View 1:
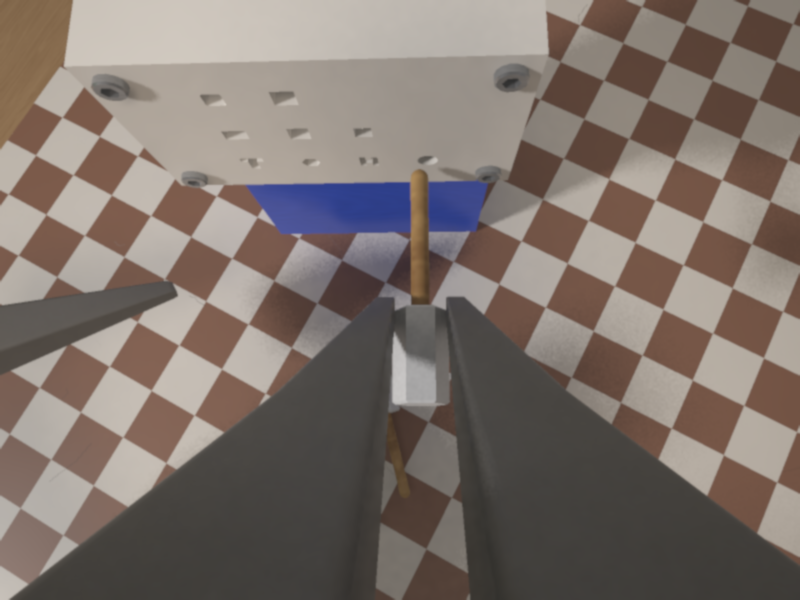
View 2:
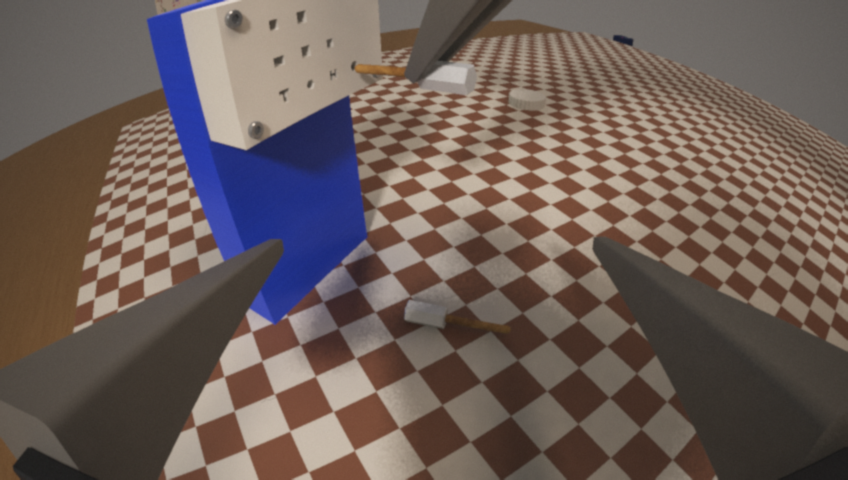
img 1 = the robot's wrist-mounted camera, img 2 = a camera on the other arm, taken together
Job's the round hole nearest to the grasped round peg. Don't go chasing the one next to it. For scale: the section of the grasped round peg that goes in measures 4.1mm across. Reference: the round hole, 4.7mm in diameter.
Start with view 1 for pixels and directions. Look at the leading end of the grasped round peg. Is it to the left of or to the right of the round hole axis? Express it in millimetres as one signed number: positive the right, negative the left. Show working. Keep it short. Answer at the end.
Tip at (419, 170), round hole at (427, 160)
Gap along the axis ≈ 2.2 mm
Pushed straight in, it lands at (419, 161)
Its miss has a component of 8.2 px to the left
Scale that way ≈ 4.24 px/mm
Offset = 8.2 / 4.24 = 1.9 mm
Final answer: -1.9
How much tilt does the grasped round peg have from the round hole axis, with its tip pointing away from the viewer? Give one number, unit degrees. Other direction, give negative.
+1
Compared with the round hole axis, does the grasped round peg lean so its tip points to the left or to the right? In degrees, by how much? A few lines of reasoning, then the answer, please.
Tip at (419, 170)
50 mm back along its center line: (420, 383)
If it were straight, that would be at (420, 383)
The difference has a component of 0.2 px to the right
At about 4.63 px/mm, that's 0.2 / 4.63 = 0.0 mm
Its back end leans asin(0.0 / 50) = 0° that way
Final answer: 0°
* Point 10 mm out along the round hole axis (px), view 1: (427, 200)
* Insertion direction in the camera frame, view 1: [0.00, -0.98, 0.22]
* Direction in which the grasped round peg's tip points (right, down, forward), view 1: [0.00, -0.97, 0.24]
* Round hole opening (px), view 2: (354, 66)
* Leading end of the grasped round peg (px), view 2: (355, 68)
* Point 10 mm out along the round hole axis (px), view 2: (372, 67)
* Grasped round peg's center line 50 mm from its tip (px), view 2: (460, 78)
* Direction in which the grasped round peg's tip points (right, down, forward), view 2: [-0.86, -0.28, 0.42]
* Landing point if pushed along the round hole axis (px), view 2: (351, 68)
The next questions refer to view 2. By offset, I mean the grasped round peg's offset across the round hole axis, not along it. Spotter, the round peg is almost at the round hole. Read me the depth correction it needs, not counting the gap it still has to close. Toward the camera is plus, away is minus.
-1.7 mm
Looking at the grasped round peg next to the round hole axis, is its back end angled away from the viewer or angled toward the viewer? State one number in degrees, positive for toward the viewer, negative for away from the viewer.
0
